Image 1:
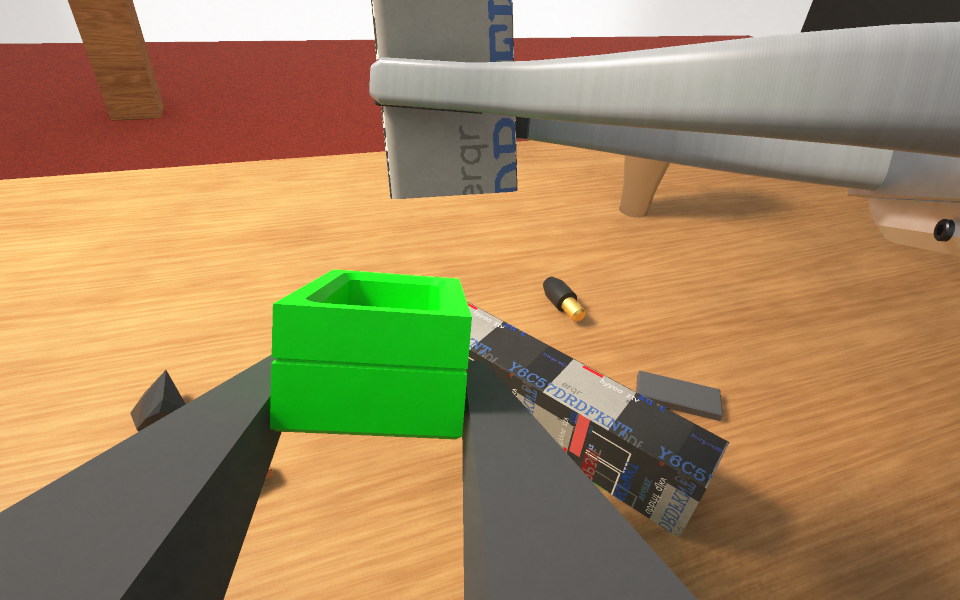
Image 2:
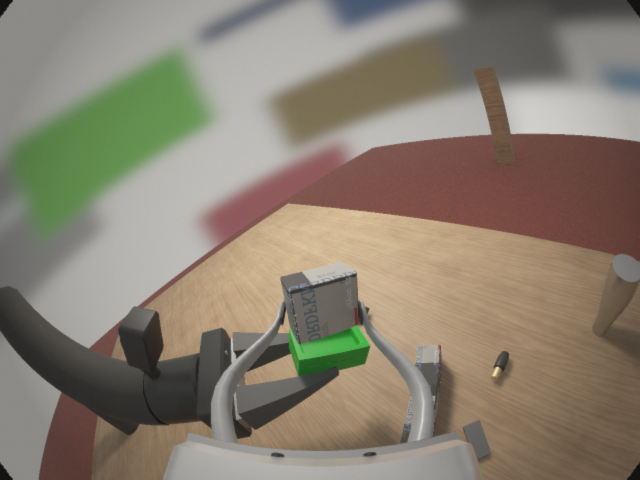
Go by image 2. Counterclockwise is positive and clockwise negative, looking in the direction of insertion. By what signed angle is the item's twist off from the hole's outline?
+3.6°
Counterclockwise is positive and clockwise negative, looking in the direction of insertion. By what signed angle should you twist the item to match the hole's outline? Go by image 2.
-3.6°
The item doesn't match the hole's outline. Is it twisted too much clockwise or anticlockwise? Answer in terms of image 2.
anticlockwise
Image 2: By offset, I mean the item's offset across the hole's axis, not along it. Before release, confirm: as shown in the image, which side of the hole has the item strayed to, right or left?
Left
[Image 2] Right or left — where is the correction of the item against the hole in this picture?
Right
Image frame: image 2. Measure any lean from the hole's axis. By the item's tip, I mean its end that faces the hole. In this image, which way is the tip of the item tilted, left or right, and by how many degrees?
Right, 10.9 degrees
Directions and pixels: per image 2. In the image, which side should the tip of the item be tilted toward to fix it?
Left
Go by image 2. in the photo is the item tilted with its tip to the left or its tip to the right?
right
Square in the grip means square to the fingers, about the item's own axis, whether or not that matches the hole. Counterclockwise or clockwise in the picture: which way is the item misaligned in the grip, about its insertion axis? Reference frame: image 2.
counterclockwise
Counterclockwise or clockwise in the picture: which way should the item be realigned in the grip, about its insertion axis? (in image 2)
clockwise
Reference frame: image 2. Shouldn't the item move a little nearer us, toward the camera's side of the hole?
No
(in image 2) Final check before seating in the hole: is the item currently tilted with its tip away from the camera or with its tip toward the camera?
It is tilted with its tip 4.2° toward the camera.
